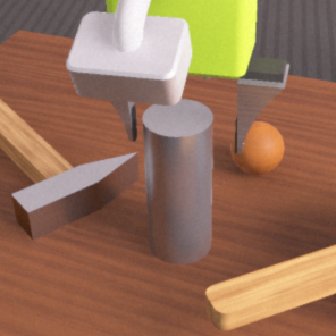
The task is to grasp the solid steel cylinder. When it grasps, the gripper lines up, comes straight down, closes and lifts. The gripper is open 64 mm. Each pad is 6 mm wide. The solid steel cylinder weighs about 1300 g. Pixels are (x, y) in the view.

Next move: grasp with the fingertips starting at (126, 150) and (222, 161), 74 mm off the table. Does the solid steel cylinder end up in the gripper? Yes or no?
Yes
